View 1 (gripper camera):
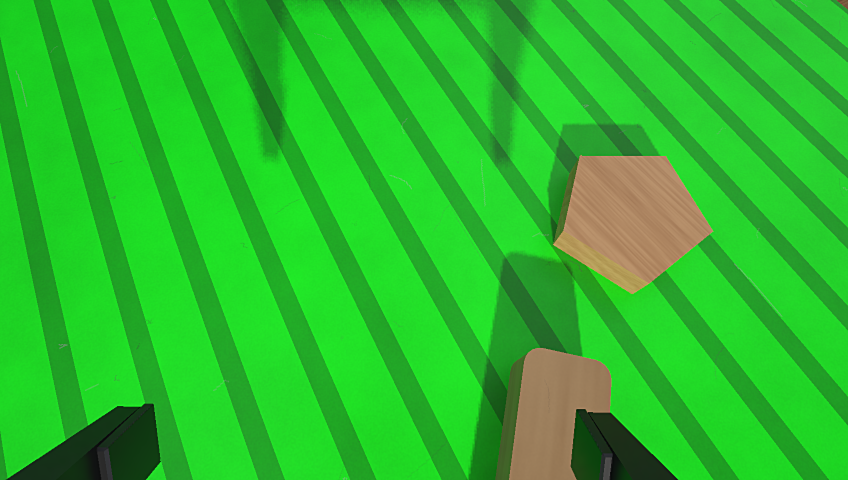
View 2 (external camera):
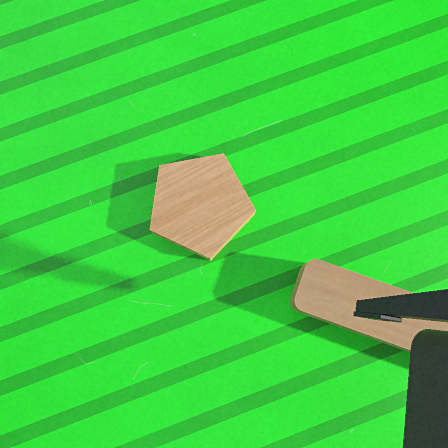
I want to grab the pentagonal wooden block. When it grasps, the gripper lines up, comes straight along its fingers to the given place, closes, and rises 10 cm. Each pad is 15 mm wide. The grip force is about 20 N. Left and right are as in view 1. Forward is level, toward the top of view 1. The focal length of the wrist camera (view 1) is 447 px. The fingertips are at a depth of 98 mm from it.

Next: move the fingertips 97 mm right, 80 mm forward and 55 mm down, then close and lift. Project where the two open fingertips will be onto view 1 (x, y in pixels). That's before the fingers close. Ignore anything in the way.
(518, 217) and (741, 221)

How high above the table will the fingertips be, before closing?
12 mm

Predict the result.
It's held firmly, and lifts cleanly.

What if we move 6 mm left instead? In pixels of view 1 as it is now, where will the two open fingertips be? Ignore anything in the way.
(132, 432) and (547, 437)

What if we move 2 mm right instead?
(170, 432) and (583, 437)

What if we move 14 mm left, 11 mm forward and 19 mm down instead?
(153, 386) and (493, 390)
